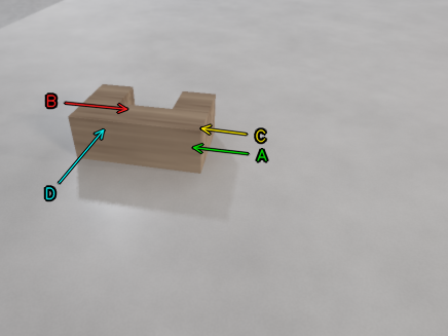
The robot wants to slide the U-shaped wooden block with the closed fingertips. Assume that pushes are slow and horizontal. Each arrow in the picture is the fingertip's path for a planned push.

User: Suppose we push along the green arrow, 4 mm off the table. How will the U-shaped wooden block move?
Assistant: It slides along with almost no turn.
